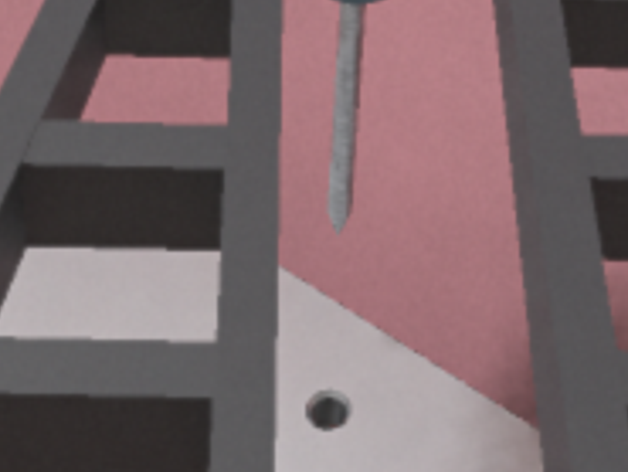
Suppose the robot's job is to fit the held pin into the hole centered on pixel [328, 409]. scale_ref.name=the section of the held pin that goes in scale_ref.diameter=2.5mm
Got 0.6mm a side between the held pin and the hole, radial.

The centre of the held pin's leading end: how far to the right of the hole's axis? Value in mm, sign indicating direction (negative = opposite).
2.6

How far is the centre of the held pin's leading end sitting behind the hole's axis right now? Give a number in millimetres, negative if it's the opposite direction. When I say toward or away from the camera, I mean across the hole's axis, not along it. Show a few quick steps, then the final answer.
Tip at [338, 233], hole at [328, 409]
Gap along the axis ≈ 15.3 mm
Pushed straight in, it lands at [346, 336]
Its miss has a component of 71.1 px away from the viewer
Scale that way ≈ 8.25 px/mm
Offset = 71.1 / 8.25 = 8.6 mm
So: 8.6

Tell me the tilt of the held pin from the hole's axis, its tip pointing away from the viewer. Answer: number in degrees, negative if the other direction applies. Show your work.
Tip at [338, 233]
30 mm back along its center line: [351, 21]
If it were straight, that would be at [319, 8]
The difference has a component of 14.7 px toward the viewer
At about 7.29 px/mm, that's 14.7 / 7.29 = 2.0 mm
Its rear end leans asin(2.0 / 30) = 4° that way, so its tip points away from the viewer
So: 4

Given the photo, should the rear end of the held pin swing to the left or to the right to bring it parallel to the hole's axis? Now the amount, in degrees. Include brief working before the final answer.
Tip at [338, 233]
30 mm back along its center line: [351, 21]
If it were straight, that would be at [319, 8]
The difference has a component of 31.2 px to the right
At about 10.58 px/mm, that's 31.2 / 10.58 = 2.9 mm
Its rear end leans asin(2.9 / 30) = 6° that way, so its tip points to the left
So: left, 6°
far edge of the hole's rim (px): [327, 394]
